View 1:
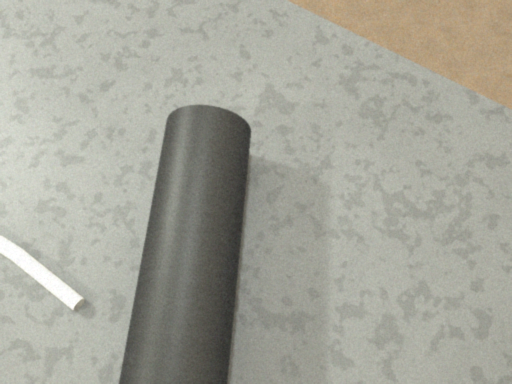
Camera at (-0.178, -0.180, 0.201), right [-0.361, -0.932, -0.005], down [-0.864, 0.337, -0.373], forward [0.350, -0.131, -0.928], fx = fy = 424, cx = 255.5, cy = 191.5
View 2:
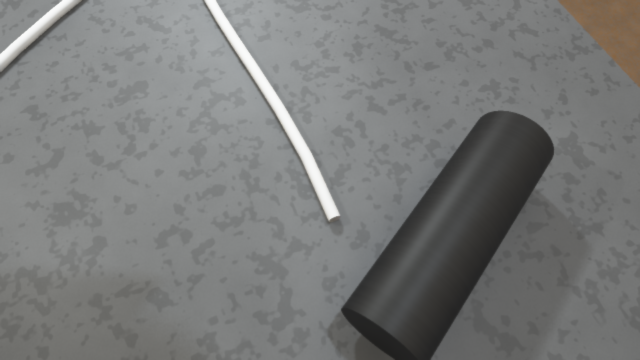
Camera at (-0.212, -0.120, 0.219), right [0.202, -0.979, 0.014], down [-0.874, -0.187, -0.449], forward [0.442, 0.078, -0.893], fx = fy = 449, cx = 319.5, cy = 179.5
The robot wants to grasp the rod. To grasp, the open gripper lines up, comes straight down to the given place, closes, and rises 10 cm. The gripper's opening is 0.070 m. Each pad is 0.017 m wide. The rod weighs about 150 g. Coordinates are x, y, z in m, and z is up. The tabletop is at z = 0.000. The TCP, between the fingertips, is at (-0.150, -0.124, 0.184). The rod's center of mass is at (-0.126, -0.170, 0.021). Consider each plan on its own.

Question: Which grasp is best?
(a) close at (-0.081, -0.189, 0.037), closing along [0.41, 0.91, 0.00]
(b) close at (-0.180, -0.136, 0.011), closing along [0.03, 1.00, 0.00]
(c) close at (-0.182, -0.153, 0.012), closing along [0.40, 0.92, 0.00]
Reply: (c)

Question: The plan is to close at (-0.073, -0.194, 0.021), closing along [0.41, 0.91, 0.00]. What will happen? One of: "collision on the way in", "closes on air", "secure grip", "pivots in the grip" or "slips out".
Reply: secure grip

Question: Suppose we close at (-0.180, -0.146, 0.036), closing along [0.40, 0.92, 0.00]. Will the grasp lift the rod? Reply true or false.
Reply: false

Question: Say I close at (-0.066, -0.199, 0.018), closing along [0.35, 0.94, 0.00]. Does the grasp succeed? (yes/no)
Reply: no
